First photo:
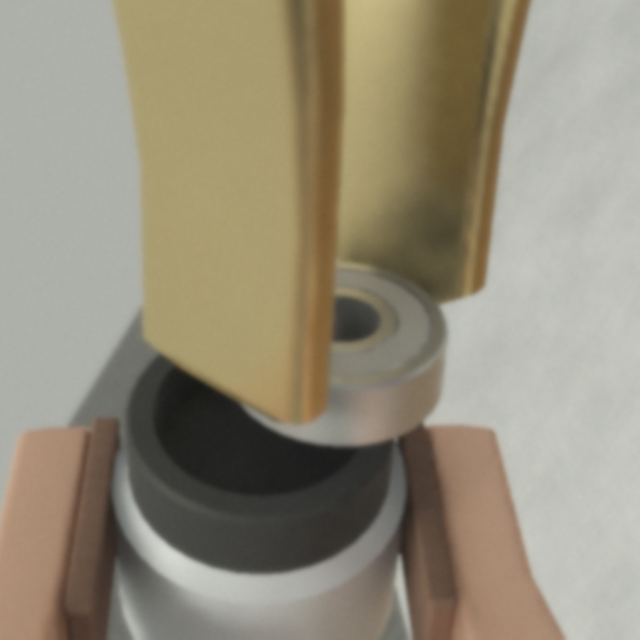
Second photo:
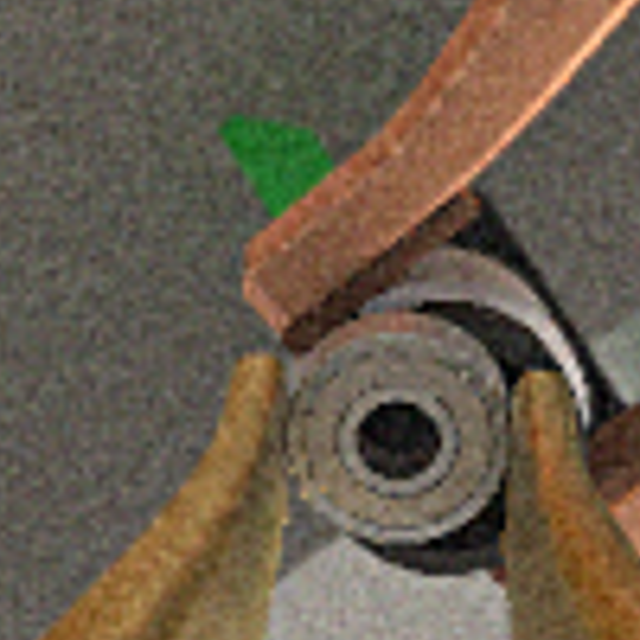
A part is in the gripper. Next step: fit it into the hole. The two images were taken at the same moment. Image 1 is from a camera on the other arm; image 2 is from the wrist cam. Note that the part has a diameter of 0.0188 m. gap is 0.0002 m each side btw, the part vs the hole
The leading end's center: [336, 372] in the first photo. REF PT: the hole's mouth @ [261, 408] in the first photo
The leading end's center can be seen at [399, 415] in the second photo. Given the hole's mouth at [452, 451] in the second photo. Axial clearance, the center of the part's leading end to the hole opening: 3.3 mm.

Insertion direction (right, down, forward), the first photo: [-0.03, 0.86, 0.51]
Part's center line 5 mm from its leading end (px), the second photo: [398, 437]
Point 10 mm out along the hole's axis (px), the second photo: [465, 489]
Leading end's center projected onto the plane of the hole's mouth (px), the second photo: [396, 404]
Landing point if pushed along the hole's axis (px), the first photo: [334, 399]
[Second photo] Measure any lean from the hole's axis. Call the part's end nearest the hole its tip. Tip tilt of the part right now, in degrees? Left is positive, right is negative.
-7°
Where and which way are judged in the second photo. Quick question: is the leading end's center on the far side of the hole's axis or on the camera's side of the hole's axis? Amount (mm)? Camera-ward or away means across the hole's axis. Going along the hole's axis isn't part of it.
Camera's side, 6 mm
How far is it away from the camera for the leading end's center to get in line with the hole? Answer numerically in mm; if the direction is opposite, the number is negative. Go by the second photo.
+6
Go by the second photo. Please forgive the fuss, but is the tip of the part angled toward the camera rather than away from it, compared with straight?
Yes
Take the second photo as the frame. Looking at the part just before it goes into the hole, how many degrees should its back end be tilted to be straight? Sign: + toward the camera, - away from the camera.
+2°
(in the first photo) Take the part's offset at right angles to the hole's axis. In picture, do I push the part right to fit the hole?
No
